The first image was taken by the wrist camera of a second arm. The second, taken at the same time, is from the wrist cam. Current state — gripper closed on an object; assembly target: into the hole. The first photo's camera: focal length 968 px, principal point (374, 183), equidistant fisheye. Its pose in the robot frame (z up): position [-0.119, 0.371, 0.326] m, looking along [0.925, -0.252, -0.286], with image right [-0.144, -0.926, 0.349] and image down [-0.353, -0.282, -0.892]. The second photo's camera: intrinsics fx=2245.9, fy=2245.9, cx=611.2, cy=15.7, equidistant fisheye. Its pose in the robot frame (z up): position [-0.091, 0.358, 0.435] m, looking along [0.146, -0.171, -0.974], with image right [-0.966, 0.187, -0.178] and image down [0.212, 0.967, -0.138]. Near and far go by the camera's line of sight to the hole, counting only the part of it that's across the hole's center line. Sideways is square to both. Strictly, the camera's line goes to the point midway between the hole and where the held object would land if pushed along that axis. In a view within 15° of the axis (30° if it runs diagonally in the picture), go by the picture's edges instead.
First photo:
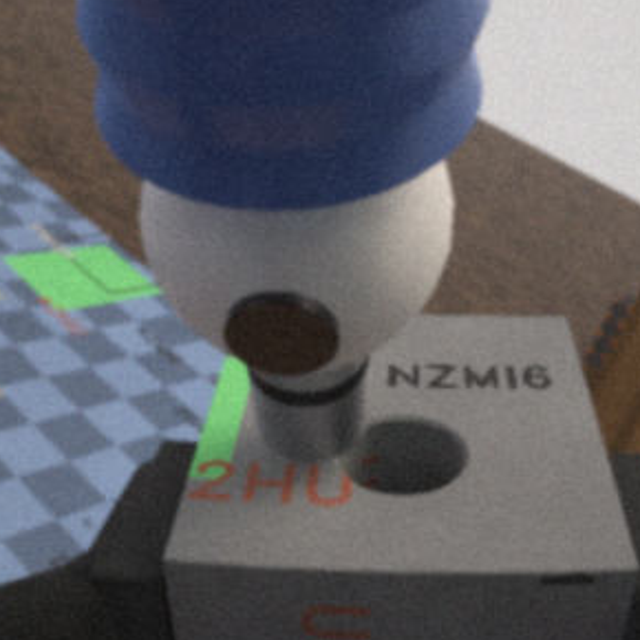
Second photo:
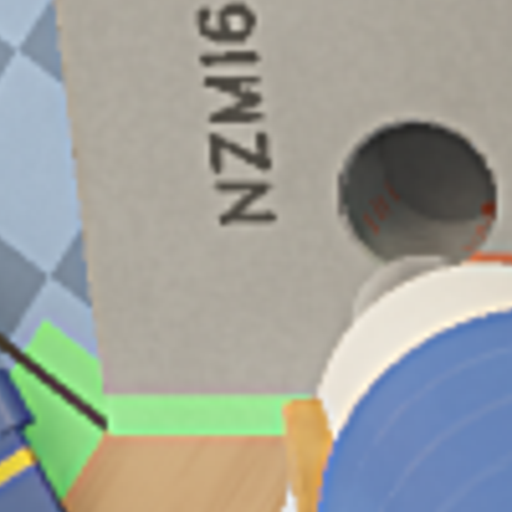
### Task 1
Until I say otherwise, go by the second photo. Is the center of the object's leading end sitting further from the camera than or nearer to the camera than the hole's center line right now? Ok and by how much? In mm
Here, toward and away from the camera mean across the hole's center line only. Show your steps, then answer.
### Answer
The second photo: leading end at (418, 319), hole at (418, 200)
The first photo: leading end at (311, 417), hole at (401, 452)
Let g be the gap along the axis, d the offset away from the second photo's camera, and s the offset to the right in the second photo
s ≈ 4.3 mm
In the second photo it looks 7.0 mm out along the axis: 0.34 g + 0.94 d - 0.04 s = 7.0
In the first photo it looks 2.8 mm out along the axis: 0.8 g + 0.33 d - 0.5 s = 2.8
Solving: g = 3.6 mm, d = 6.3 mm
=> 6.3 mm further

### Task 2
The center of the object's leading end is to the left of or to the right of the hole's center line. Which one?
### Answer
right

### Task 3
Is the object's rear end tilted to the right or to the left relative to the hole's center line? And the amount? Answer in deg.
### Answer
17° right

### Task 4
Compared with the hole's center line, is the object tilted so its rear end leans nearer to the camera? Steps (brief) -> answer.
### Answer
Leading end at (418, 319)
20 mm back along its center line: (474, 416)
If it were straight, that would be at (358, 426)
The difference has a component of 60.0 px nearer to the camera
At about 14.75 px/mm, that's 60.0 / 14.75 = 4.1 mm
Its rear end leans asin(4.1 / 20) = 12° that way, so its leading end points further from the camera
=> yes
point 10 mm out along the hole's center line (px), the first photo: (404, 354)
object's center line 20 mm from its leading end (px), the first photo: (299, 253)
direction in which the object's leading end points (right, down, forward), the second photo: [-0.25, -0.17, 0.95]
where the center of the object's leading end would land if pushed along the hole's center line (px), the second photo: (427, 303)
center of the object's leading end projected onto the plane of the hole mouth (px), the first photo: (312, 449)

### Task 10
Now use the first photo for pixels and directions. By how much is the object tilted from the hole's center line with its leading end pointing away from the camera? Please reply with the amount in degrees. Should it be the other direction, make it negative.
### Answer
21

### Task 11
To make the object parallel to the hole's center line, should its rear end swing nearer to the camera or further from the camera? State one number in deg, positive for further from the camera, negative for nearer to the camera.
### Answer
21
